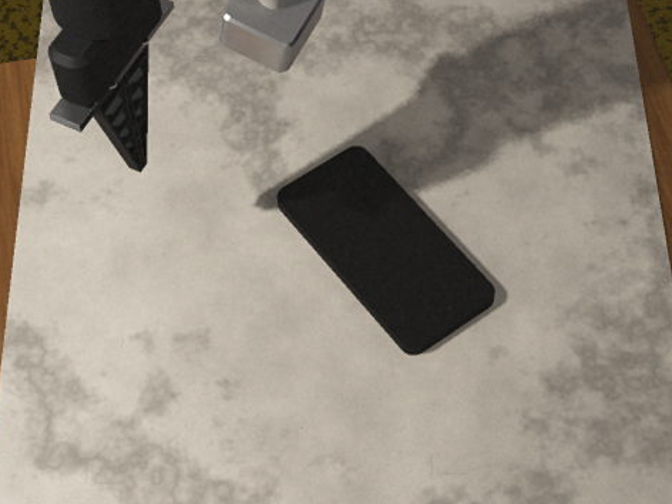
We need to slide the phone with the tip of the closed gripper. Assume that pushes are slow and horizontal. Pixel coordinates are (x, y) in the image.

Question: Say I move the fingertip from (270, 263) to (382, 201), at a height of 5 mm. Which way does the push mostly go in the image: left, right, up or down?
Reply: right

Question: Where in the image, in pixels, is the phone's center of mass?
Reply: (383, 246)

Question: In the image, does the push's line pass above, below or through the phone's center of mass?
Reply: Above it

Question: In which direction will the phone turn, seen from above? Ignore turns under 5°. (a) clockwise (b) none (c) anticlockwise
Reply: a
